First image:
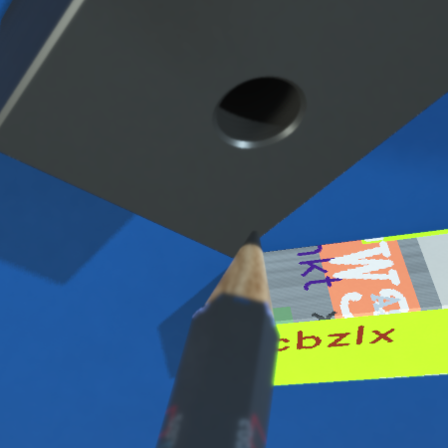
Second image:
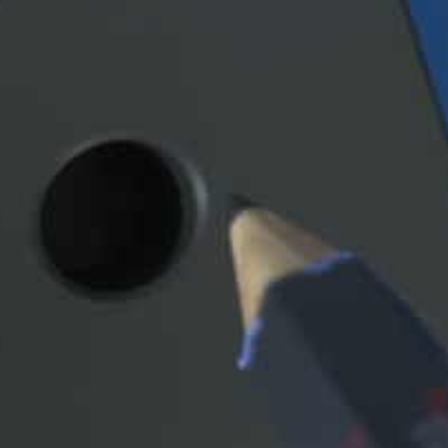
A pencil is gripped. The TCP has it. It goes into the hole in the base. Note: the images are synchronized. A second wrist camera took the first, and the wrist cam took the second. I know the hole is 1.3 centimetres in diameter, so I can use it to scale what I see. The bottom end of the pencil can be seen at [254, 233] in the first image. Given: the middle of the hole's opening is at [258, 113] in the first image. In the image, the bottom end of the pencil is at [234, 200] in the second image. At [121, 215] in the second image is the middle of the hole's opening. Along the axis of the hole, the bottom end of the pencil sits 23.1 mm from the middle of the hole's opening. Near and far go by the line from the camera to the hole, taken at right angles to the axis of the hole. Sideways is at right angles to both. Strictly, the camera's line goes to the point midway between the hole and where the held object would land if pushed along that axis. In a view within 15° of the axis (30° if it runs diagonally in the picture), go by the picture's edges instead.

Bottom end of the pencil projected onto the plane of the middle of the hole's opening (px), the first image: [236, 134]
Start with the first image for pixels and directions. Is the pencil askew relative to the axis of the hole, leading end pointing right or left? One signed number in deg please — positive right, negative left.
10
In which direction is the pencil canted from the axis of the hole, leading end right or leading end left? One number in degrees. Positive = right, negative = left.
10
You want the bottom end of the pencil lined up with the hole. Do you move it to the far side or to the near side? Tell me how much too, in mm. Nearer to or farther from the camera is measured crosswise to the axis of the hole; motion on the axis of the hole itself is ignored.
3 mm to the near side
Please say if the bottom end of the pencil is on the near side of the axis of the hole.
No
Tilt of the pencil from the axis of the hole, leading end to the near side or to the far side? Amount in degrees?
18° to the far side
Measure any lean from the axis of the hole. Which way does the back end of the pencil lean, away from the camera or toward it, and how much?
Toward the camera, 18 degrees.
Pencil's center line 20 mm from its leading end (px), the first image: [237, 315]
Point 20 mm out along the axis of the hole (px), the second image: [161, 224]
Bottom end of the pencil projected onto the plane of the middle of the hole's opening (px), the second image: [178, 194]
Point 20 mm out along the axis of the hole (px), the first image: [276, 199]
